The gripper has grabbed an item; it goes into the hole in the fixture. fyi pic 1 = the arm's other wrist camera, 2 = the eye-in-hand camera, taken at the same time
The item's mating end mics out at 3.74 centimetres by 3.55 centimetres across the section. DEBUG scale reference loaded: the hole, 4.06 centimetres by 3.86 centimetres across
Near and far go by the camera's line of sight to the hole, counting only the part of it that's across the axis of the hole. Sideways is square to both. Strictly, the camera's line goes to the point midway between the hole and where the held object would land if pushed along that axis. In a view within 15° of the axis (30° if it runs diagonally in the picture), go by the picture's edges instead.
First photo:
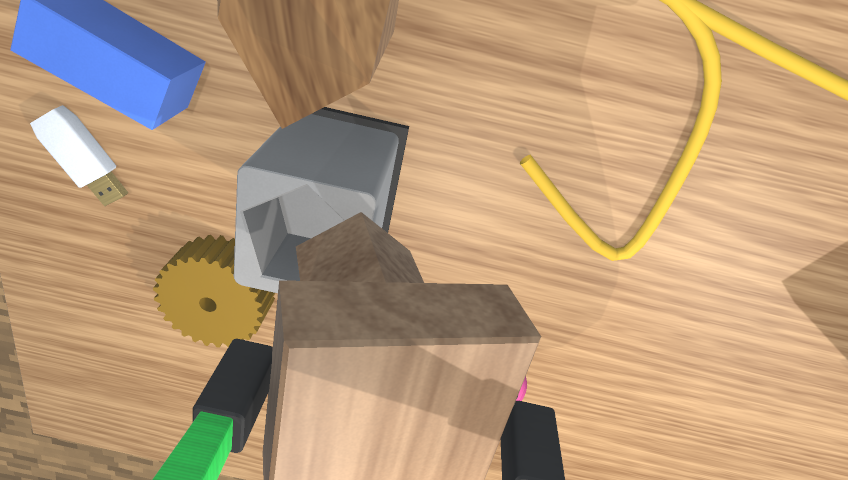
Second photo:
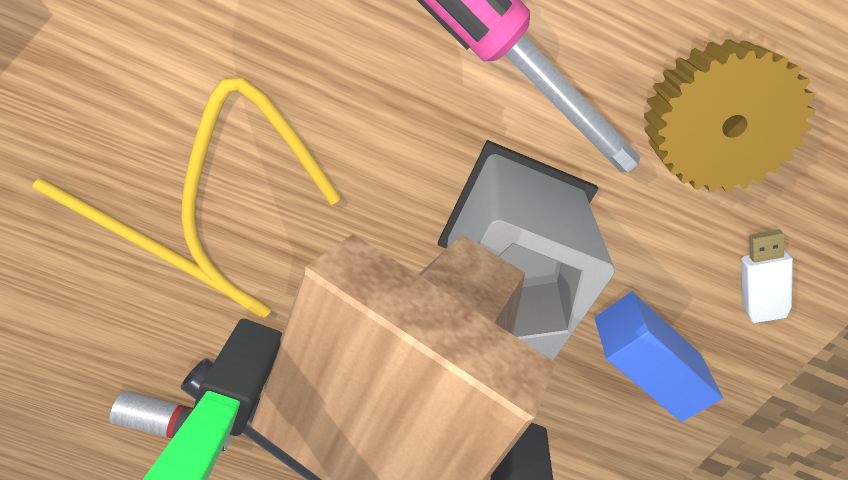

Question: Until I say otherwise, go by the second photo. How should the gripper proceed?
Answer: Tilt the item's tail end 18° to the right and 8° away from the viewer, pivoting on its tip. Shift the item 17.0 mm to the right and 8.6 mm away from the viewer. Then push it straight in.
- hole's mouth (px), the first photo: (300, 242)
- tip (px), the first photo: (352, 264)
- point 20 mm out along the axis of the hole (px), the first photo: (282, 275)
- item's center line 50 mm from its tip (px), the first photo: (382, 373)
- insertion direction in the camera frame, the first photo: [0.09, -0.50, 0.86]
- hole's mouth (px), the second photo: (523, 297)
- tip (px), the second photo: (472, 290)
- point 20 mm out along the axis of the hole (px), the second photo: (528, 335)
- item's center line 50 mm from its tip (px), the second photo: (406, 376)
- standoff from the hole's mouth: 6.7 mm
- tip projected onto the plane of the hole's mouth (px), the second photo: (472, 278)
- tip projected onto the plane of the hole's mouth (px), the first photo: (356, 253)
